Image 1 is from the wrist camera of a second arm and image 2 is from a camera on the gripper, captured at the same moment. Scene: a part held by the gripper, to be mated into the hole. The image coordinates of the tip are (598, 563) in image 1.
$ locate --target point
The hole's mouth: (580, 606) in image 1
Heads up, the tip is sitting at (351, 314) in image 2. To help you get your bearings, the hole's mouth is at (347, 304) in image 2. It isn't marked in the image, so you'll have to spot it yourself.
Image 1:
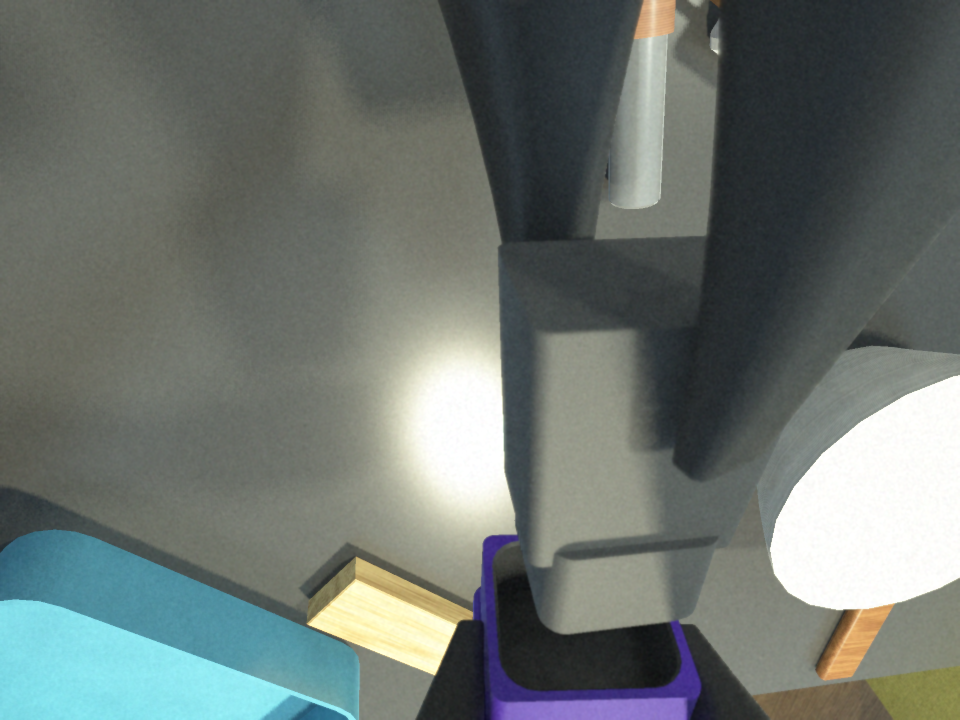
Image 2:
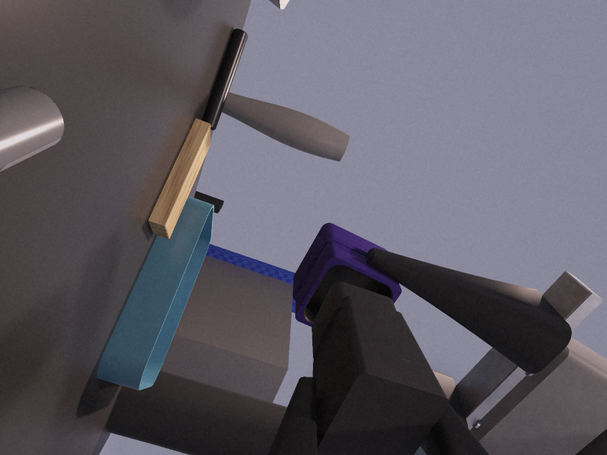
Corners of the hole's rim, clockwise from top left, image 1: (493, 543), (639, 541), (687, 683), (504, 688)
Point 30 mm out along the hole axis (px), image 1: (601, 483)
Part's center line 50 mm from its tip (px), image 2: (373, 421)
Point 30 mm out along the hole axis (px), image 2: (356, 352)
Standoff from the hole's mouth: 11 mm
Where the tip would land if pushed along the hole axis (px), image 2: (348, 299)
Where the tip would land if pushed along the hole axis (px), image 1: (591, 602)
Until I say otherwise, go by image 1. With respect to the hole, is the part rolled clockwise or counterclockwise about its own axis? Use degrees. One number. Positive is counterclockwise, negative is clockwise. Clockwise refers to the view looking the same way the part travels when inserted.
6
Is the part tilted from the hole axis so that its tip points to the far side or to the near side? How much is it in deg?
Far side, 1°
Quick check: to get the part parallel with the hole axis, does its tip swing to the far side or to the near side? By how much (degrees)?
Near side, 1°
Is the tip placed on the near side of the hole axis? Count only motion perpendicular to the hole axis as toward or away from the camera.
No
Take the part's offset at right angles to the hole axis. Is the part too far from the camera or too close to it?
Too far from the camera, by 1 mm.
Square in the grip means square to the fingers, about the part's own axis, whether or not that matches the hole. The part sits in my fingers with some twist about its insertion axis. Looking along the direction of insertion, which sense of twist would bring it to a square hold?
Counterclockwise
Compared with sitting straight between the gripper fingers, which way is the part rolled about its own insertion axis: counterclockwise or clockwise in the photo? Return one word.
clockwise
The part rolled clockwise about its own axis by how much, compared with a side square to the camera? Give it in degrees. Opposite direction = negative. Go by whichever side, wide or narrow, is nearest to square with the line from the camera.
-26
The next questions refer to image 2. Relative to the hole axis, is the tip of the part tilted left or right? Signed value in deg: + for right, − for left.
0
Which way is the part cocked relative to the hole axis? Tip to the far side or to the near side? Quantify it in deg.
0°
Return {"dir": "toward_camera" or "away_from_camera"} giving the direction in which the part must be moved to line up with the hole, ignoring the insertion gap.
{"dir": "away_from_camera"}
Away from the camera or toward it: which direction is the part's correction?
Away from the camera.
